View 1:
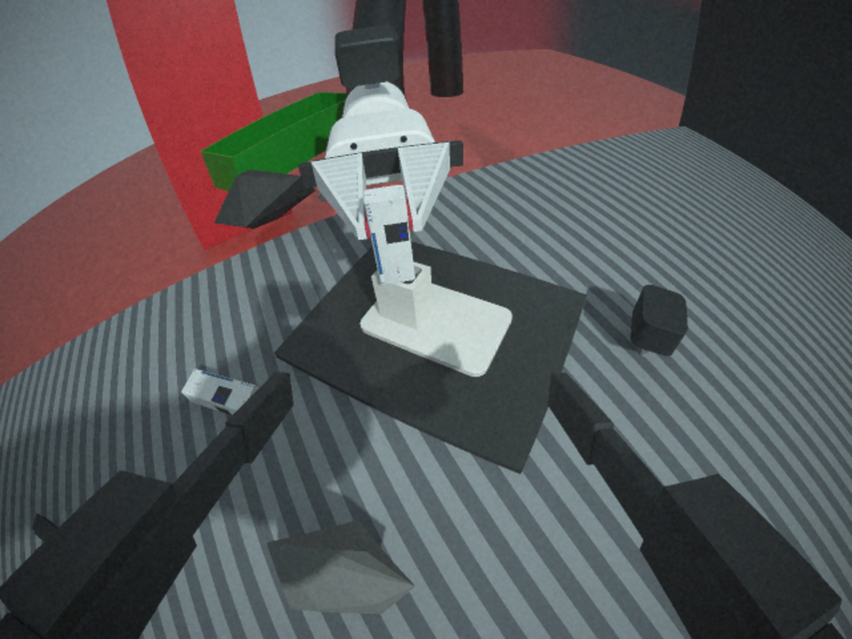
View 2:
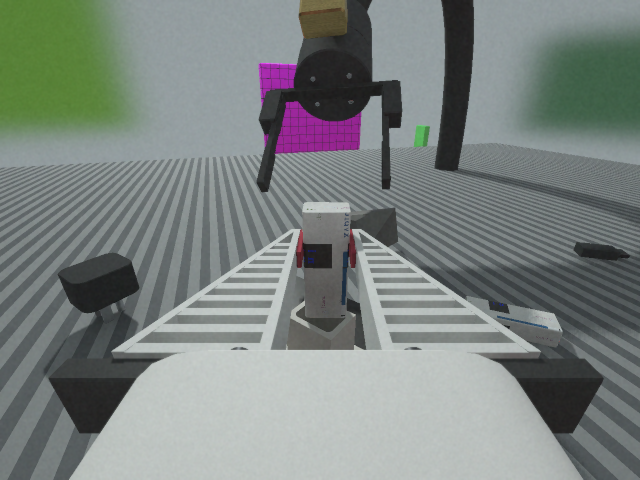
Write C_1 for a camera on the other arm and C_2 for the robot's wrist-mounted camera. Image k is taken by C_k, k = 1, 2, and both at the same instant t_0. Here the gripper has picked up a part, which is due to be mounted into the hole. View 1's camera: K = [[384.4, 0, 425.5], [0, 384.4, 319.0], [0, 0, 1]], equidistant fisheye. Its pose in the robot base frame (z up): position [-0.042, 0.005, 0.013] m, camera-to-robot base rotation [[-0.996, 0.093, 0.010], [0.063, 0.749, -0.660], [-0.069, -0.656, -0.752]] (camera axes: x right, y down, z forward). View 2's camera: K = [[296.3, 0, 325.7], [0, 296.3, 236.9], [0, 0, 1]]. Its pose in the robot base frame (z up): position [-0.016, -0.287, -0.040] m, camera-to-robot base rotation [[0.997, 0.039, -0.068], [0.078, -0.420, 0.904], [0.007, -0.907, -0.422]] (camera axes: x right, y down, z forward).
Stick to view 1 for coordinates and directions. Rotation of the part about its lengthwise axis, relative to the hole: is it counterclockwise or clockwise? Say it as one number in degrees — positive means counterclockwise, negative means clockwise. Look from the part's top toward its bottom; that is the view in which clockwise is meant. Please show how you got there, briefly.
Across its bottom, its midline runs from [379, 277] to [414, 271]
Matched to the hole, that would run from [382, 269] to [411, 279]
So it's rolled about 37° counterclockwise
Answer: 37
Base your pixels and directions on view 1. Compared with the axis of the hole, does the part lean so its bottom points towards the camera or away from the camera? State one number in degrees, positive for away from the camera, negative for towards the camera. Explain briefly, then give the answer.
If it were straight, the part would be seen about 49° from end-on
It's seen about 49° from end-on
Its top leans 49 - 49 = 0°
Answer: 0
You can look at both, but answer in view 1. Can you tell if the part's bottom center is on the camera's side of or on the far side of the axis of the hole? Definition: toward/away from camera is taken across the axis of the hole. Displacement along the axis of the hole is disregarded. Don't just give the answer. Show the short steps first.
View 1: bottom at [396, 274], hole at [400, 271]
View 2: bottom at [325, 308], hole at [320, 315]
Let g be the gap along the axis, d the offset away from view 1's camera, and s the offset to the right in view 1
s ≈ -2.5 mm
In view 1 it looks -1.3 mm out along the axis: 0.75 g + 0.66 d = -1.3
In view 2 it looks 3.0 mm out along the axis: 0.77 g - 0.64 d = 3.0
Solving: g = 1.2 mm, d = -3.3 mm
Answer: Camera's side
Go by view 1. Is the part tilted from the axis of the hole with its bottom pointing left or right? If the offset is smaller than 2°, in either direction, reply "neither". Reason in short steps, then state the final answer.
Bottom at [396, 274]
50 mm back along its center line: [385, 202]
If it were straight, that would be at [385, 202]
The difference has a component of 0.0 px left
At about 1.98 px/mm, that's 0.0 / 1.98 = 0.0 mm
Its top leans asin(0.0 / 50) = 0° that way
Answer: neither
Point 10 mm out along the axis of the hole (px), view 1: [398, 258]
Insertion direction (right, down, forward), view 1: [0.07, 0.66, 0.75]
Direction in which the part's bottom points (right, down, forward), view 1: [0.07, 0.66, 0.75]
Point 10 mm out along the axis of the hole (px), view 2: [320, 298]
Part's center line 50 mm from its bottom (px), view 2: [326, 218]
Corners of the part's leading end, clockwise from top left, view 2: [306, 300], [344, 300], [346, 318], [304, 317]
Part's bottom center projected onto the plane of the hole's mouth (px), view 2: [325, 310]
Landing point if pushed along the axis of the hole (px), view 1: [397, 275]
